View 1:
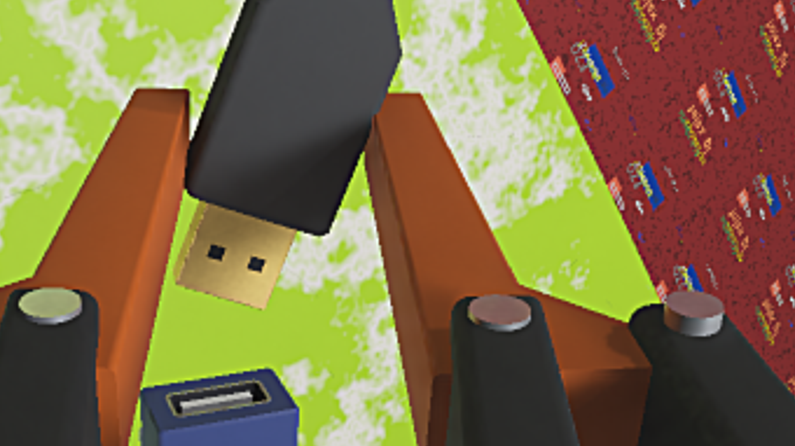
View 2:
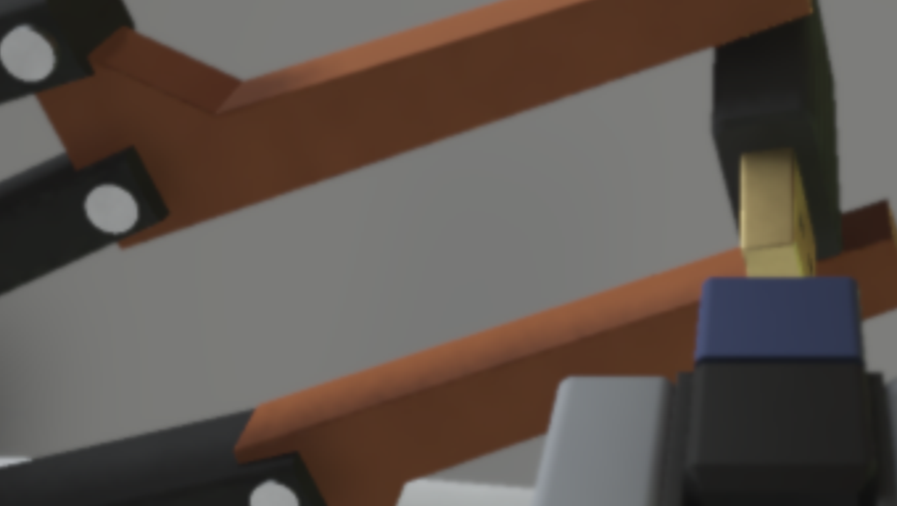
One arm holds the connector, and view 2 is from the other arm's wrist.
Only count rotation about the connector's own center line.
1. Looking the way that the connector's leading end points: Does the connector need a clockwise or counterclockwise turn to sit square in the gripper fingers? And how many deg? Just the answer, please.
clockwise, 11°
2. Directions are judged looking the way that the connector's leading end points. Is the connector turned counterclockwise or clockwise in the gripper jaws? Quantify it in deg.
counterclockwise, 11°
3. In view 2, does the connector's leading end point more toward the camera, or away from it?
toward
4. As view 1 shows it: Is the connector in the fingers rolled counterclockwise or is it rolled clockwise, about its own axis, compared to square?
counterclockwise
